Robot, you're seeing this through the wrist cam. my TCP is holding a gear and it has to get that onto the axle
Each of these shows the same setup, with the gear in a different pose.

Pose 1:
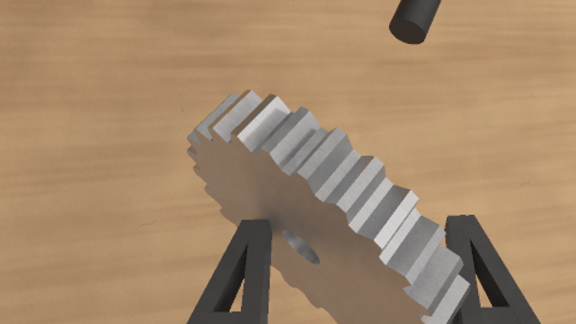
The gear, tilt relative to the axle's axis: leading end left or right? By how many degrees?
14° right
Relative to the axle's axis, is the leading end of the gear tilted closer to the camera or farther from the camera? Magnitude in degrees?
1° farther

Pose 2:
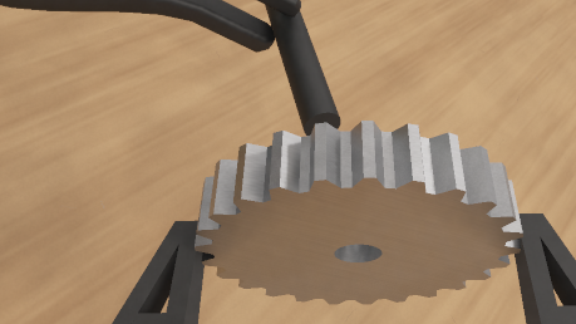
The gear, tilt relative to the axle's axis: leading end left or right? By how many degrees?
17° right
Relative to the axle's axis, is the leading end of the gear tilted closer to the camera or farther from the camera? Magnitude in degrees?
4° closer
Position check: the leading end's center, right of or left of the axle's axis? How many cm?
0.1 cm right

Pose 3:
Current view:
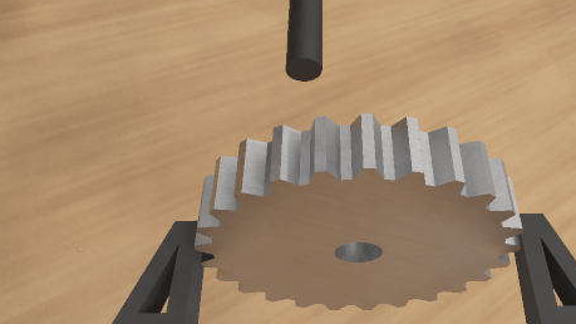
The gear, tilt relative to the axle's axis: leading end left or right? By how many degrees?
0°
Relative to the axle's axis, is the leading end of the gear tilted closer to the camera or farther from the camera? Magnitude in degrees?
0°
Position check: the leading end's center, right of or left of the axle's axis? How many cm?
0.9 cm right

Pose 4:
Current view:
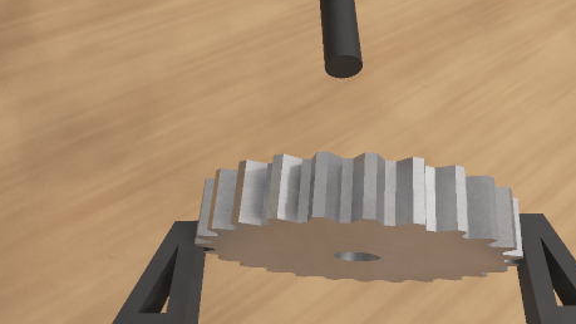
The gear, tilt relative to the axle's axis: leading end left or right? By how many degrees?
8° right
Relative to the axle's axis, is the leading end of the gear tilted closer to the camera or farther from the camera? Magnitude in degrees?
10° closer
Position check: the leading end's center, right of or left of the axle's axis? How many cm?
0.0 cm

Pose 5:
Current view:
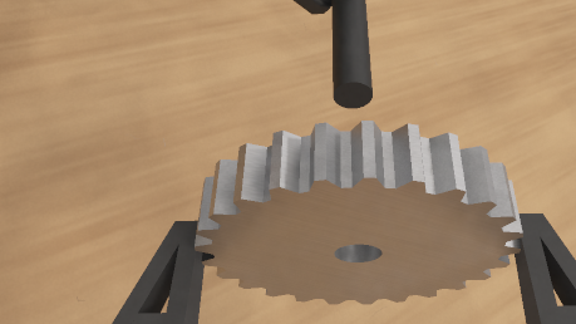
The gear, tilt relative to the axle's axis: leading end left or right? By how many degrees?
1° right
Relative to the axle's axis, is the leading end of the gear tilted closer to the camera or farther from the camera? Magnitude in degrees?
7° closer
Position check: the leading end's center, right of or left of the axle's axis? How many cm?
0.0 cm

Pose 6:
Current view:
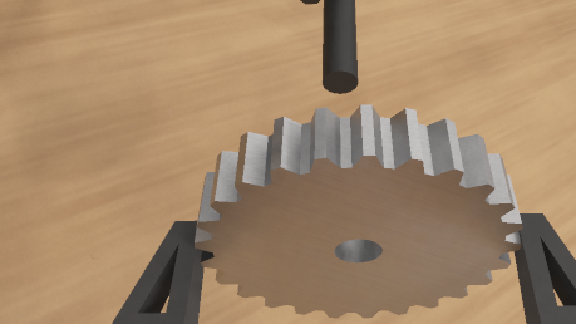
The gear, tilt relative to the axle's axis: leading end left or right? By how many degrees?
1° left
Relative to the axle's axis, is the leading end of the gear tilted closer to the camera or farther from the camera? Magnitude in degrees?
3° farther
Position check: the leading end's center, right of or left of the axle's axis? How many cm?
0.3 cm right

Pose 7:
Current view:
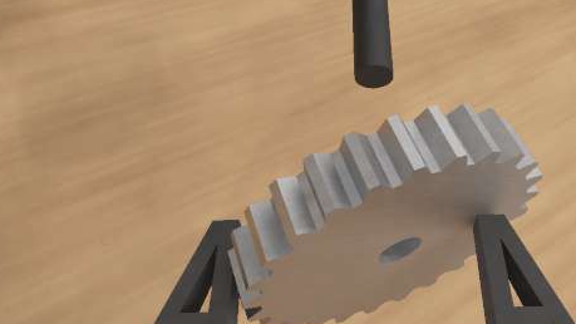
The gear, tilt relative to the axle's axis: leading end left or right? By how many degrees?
21° left
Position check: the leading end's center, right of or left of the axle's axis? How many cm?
0.0 cm

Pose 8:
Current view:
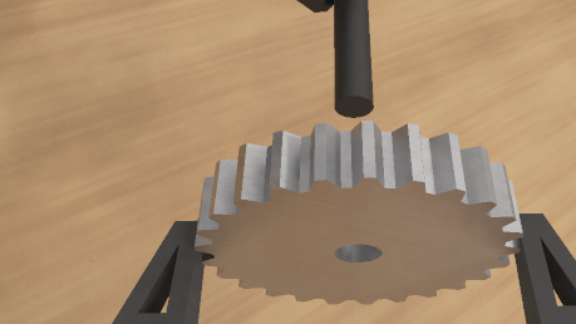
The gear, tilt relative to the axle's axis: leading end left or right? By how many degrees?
0°
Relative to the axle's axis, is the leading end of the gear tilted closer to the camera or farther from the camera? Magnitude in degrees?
0°
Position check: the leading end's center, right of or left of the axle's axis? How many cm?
0.0 cm
